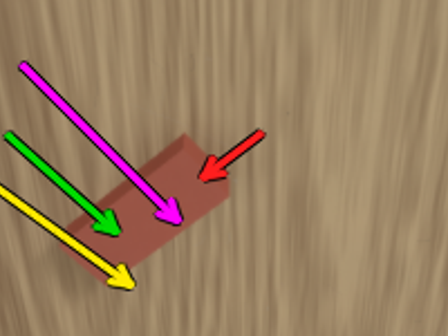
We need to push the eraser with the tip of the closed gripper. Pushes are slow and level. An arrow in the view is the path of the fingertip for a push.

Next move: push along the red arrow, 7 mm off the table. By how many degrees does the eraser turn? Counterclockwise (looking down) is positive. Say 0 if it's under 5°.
0
